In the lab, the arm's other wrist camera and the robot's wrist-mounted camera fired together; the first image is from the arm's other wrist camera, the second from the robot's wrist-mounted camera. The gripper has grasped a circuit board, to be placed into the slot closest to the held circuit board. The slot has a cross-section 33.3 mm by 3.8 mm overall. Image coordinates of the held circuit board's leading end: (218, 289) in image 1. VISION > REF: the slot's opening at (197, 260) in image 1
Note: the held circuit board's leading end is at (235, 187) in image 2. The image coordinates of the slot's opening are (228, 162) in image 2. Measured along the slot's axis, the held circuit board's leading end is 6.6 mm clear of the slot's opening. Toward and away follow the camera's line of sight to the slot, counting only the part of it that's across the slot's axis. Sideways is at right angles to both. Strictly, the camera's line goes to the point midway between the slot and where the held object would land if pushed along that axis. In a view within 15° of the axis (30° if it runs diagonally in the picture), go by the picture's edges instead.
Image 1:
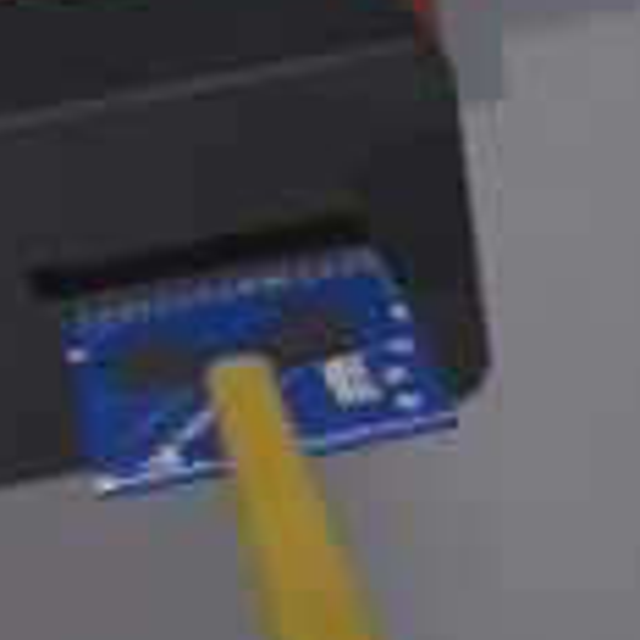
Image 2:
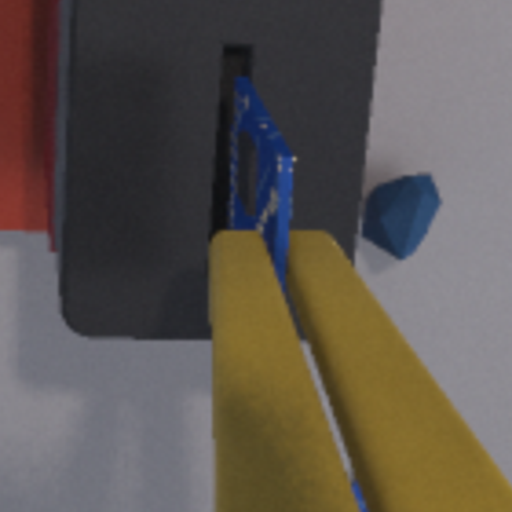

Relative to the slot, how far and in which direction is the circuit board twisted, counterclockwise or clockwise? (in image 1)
It's twisted 2° counterclockwise.

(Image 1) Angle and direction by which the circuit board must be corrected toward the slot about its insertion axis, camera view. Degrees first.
2° clockwise

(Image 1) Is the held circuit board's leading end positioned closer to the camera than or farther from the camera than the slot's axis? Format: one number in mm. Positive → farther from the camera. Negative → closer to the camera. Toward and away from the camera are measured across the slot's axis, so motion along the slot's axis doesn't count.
0

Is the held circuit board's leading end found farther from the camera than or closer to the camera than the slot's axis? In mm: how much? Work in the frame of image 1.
0 mm

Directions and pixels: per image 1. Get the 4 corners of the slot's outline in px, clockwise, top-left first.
(31, 275), (359, 213), (364, 246), (38, 307)

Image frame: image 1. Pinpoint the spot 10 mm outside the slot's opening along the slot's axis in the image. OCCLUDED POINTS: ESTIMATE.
(213, 310)

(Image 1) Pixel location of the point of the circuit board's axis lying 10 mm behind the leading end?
(236, 339)

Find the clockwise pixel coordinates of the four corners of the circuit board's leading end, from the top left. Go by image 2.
(235, 76), (247, 76), (236, 291), (224, 292)

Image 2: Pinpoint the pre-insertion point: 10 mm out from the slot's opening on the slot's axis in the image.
(238, 188)

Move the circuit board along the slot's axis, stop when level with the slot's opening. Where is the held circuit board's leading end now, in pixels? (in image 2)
(229, 169)

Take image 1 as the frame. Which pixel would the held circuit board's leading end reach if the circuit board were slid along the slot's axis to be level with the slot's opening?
(207, 257)
